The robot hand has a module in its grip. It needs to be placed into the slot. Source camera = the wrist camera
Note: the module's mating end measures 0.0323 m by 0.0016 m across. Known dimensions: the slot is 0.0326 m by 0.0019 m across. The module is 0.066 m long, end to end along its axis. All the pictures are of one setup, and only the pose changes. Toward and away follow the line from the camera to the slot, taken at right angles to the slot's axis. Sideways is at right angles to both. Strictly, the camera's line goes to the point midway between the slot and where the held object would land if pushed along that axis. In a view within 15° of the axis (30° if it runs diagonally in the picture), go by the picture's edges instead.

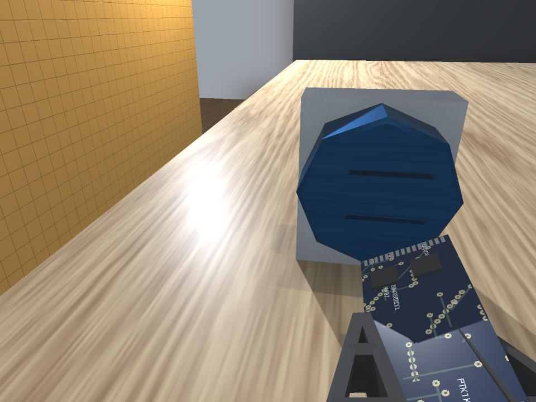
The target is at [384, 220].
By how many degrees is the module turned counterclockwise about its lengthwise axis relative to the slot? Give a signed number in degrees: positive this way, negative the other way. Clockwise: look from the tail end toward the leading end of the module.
28

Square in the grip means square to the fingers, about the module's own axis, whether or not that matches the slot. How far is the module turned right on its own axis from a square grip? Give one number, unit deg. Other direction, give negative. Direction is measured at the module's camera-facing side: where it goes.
-27

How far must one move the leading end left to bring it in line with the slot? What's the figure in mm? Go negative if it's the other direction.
4.3
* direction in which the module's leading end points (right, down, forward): [0.17, -0.43, 0.89]

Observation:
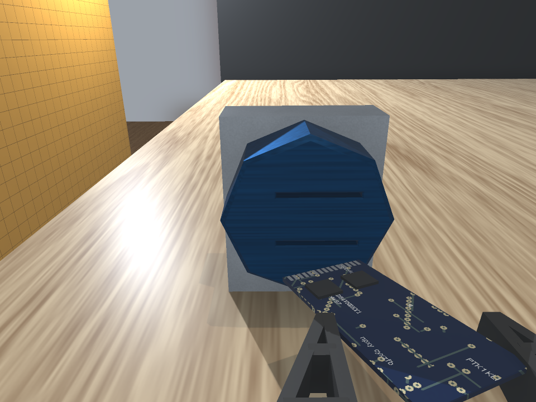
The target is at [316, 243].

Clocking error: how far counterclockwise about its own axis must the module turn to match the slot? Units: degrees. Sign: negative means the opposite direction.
0

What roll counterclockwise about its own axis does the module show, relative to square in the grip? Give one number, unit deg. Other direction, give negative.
2

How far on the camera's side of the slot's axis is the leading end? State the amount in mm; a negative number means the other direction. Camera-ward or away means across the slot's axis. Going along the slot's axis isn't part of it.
-3.0
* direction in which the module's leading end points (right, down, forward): [-0.39, -0.23, 0.89]

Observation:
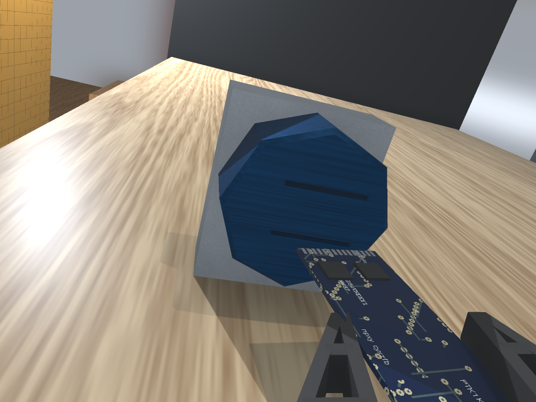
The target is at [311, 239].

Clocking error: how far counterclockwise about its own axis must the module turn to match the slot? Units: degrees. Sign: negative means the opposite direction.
-2

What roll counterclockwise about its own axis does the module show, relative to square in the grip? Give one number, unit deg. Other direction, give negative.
-13

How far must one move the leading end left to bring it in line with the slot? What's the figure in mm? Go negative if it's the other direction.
6.4
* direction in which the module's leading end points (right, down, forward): [-0.28, -0.43, 0.86]

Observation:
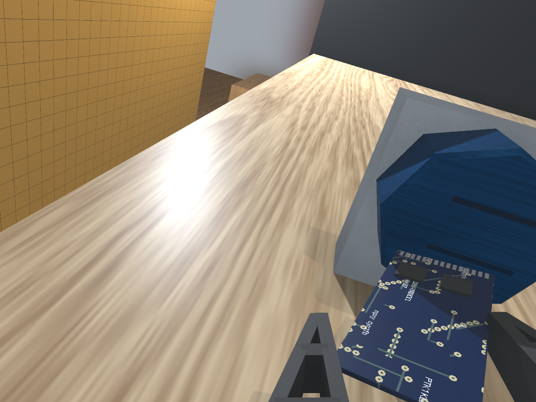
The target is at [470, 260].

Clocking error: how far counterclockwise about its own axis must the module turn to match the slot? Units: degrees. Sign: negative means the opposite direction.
-15

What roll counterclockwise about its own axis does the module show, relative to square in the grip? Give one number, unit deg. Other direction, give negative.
-2

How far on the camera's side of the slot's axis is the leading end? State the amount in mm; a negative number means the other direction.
7.4

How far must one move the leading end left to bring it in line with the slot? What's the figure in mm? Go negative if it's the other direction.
-8.8
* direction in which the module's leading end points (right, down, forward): [0.52, -0.31, 0.80]

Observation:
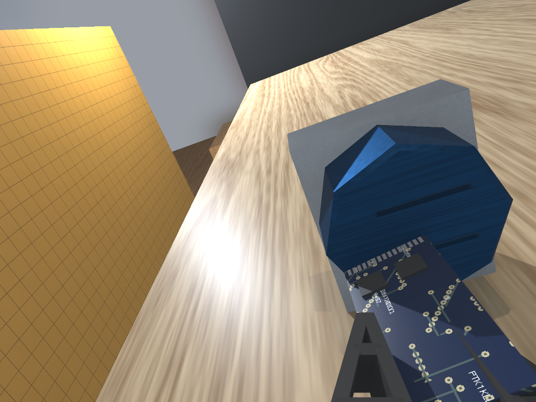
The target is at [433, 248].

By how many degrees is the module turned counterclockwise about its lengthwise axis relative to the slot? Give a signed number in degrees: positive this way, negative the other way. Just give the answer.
10

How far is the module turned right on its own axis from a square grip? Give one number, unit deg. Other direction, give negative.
-30

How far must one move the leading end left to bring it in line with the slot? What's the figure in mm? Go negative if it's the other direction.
-16.5
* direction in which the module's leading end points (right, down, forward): [0.01, -0.38, 0.93]

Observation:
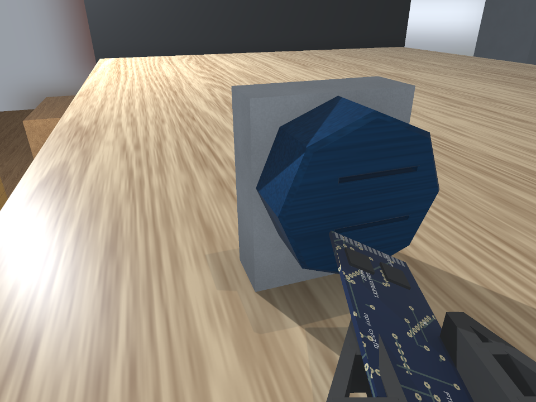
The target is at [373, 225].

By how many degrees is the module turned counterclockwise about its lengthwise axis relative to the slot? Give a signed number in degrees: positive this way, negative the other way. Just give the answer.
-26

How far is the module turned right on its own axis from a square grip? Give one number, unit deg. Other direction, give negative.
26

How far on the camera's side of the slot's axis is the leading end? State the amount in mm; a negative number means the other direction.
1.1

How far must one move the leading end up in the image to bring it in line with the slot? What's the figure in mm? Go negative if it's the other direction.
7.8
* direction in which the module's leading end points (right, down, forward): [0.00, -0.45, 0.89]

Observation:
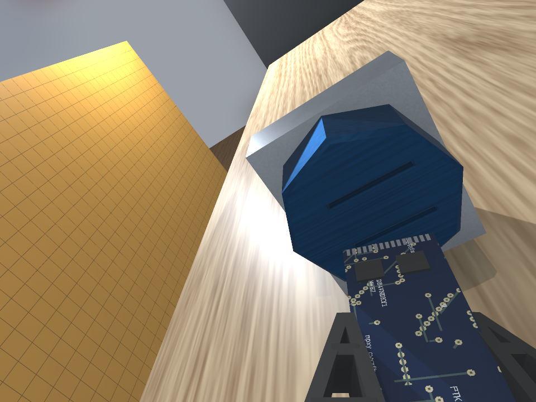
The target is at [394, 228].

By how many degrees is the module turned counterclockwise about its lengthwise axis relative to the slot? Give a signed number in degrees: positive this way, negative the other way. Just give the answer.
-16

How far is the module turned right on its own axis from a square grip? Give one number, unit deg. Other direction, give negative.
-18

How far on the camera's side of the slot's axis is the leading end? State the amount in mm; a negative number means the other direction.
-1.0

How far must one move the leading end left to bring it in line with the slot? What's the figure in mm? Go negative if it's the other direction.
-4.4
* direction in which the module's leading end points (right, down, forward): [0.09, -0.50, 0.86]

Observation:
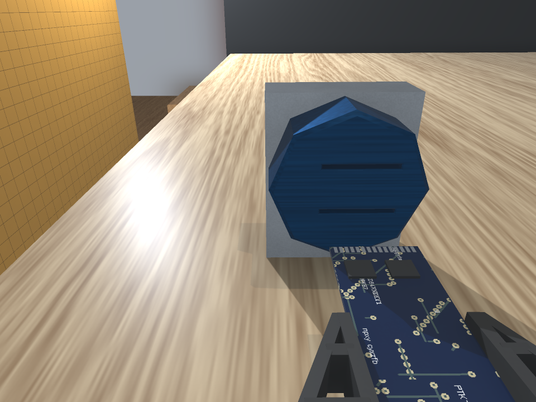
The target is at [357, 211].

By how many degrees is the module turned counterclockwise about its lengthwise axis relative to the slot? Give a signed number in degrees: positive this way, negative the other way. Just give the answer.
0

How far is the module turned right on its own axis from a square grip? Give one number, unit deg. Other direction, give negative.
0

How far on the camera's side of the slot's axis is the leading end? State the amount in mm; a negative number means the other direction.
0.0

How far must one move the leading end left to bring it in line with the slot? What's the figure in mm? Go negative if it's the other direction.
0.0
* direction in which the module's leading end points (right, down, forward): [0.00, -0.45, 0.89]
